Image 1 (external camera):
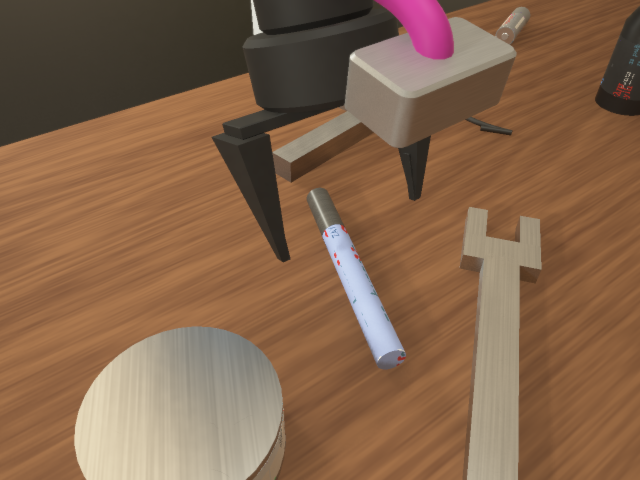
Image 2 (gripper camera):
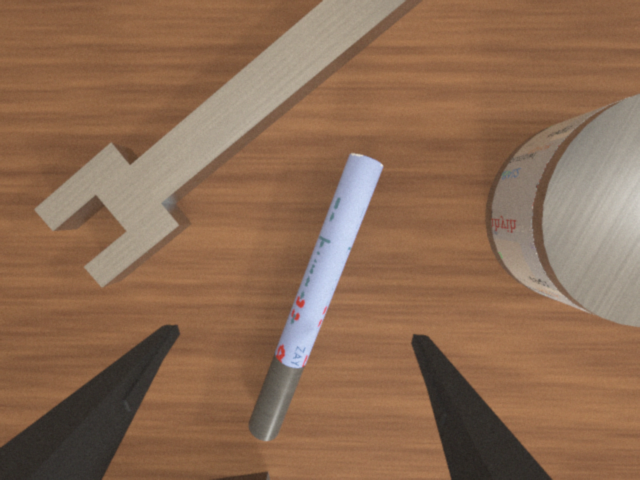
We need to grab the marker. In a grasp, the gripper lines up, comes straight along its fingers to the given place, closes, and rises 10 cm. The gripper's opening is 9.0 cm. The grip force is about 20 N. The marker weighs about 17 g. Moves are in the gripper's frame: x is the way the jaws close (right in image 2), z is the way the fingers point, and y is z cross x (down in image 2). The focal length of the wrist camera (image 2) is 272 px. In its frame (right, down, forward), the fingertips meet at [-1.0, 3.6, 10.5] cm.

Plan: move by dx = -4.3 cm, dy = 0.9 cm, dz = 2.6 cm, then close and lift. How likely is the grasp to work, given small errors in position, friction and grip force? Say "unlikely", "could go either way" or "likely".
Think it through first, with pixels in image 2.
Open fingertips: [123, 300] and [306, 307]
Their height above the table: 0.6 cm
Way in: a finger hits the marker at [305, 327].
Answer: unlikely
